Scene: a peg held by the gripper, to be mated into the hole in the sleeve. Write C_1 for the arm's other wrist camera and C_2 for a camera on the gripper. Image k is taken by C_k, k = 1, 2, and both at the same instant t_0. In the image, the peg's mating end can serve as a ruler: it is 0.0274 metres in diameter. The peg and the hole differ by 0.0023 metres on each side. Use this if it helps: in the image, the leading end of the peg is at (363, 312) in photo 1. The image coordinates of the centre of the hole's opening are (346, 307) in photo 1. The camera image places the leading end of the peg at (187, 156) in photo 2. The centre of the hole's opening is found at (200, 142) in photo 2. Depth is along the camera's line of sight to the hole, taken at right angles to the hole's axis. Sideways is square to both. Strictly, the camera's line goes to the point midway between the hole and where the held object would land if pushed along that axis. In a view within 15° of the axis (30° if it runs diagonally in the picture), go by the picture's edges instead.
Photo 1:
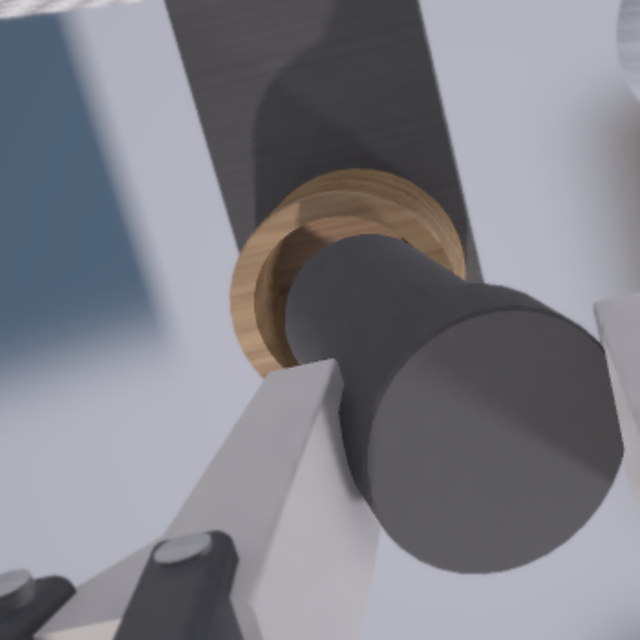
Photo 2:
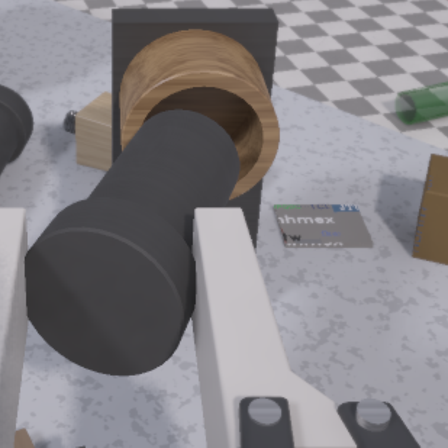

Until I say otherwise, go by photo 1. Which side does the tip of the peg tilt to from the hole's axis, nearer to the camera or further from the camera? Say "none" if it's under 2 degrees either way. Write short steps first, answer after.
Tip at (363, 312)
50 mm back along its center line: (465, 410)
If it were straight, that would be at (321, 424)
The difference has a component of 56.9 px nearer to the camera
At about 7.47 px/mm, that's 56.9 / 7.47 = 7.6 mm
Its rear end leans asin(7.6 / 50) = 9° that way, so its tip points further from the camera
Final answer: Further
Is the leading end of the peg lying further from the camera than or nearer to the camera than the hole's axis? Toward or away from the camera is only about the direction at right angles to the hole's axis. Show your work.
Photo 1: tip at (363, 312), hole at (346, 307)
Photo 2: tip at (187, 156), hole at (200, 142)
Let g be the gap along the axis, d the offset away from photo 1's camera, and s the offset to the right in photo 1
s ≈ 3.1 mm
In photo 1 it looks -0.5 mm out along the axis: 0.3 g + 0.95 d - 0.03 s = -0.5
In photo 2 it looks 3.0 mm out along the axis: 0.53 g - 0.57 d - 0.63 s = 3.0
Solving: g = 6.6 mm, d = -2.5 mm
Final answer: Nearer
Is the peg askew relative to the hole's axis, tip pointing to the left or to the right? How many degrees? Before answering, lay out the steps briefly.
Tip at (363, 312)
50 mm back along its center line: (465, 410)
If it were straight, that would be at (321, 424)
The difference has a component of 128.3 px to the right
At about 7.99 px/mm, that's 128.3 / 7.99 = 16.1 mm
Its rear end leans asin(16.1 / 50) = 19° that way, so its tip points to the left
Final answer: Left, 19 degrees
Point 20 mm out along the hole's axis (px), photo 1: (330, 342)
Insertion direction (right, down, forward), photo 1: [0.01, -0.29, 0.96]
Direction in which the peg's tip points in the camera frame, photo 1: [-0.35, -0.26, 0.90]
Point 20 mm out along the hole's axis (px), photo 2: (208, 186)
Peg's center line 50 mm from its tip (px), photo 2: (120, 268)
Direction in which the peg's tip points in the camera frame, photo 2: [0.34, -0.39, 0.85]
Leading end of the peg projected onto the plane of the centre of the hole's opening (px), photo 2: (185, 142)
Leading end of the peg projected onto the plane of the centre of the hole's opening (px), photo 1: (367, 301)
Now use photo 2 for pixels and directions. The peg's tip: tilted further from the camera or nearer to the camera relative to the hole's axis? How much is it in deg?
Further, 8 degrees
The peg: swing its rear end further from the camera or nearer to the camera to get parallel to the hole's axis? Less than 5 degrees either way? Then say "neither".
Further
